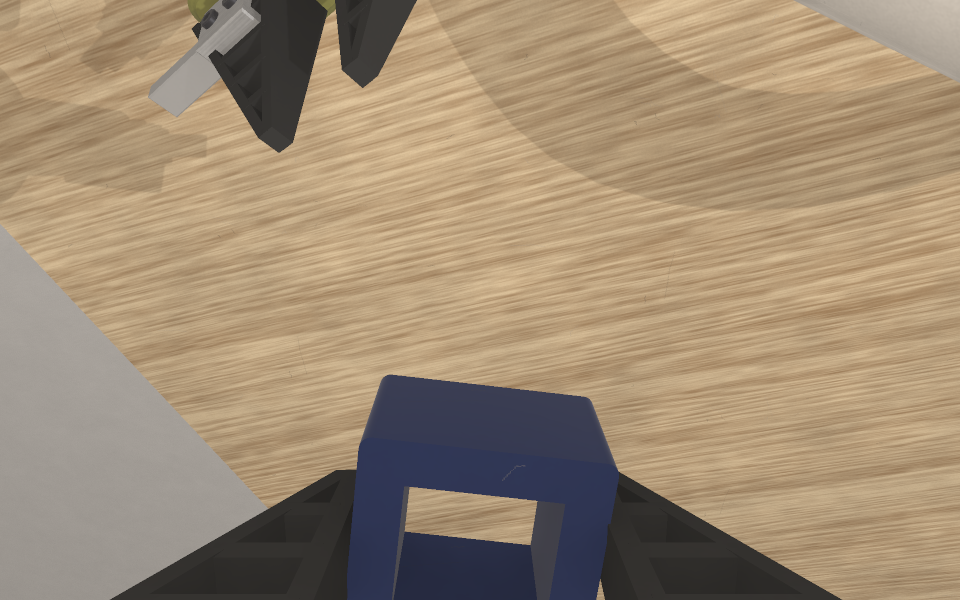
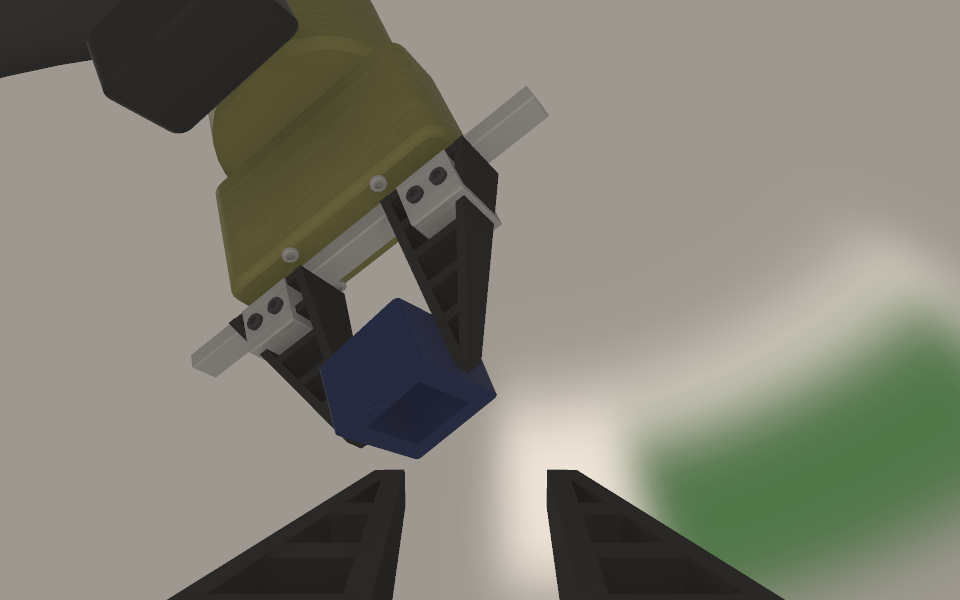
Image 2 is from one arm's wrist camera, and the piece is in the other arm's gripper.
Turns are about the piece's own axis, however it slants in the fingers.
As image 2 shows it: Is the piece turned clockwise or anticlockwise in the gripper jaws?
Anticlockwise
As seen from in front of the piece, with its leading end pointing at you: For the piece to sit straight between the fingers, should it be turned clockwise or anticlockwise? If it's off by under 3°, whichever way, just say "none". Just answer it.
Clockwise
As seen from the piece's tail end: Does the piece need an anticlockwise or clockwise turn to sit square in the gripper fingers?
Anticlockwise
